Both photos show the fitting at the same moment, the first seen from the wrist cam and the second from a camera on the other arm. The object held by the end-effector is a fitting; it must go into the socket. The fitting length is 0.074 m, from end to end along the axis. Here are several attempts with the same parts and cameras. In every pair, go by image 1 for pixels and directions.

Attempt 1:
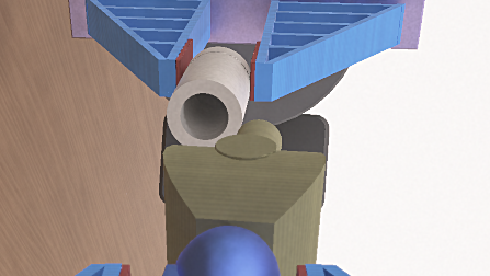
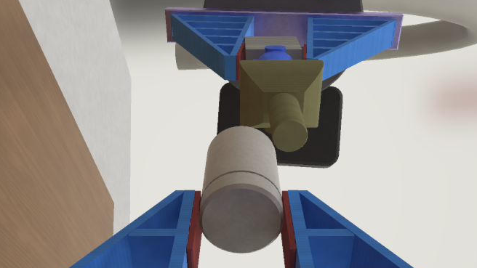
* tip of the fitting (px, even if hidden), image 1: (258, 140)
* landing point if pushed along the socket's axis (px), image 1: (262, 121)
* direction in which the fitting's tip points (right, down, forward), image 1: [0.15, -0.52, 0.84]

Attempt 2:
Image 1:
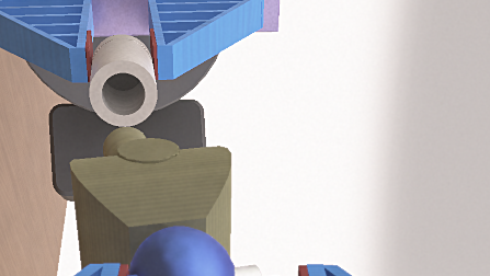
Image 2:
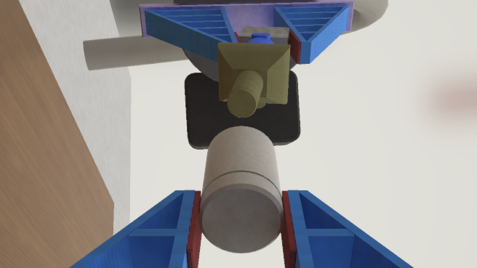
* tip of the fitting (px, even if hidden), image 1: (125, 148)
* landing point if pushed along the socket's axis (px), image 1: (123, 92)
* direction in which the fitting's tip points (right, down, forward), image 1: [-0.24, -0.49, 0.83]

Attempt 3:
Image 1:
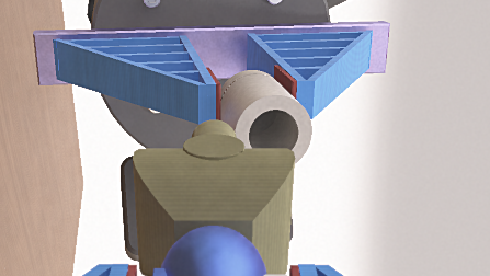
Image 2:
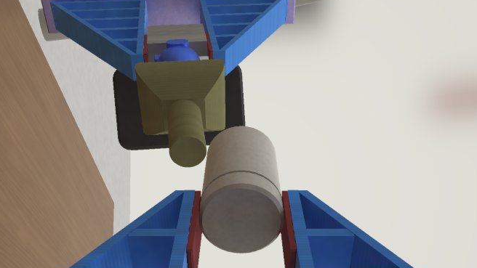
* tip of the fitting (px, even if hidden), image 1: (213, 140)
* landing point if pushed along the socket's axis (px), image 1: (211, 136)
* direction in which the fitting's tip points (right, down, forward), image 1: [0.01, -0.52, 0.85]
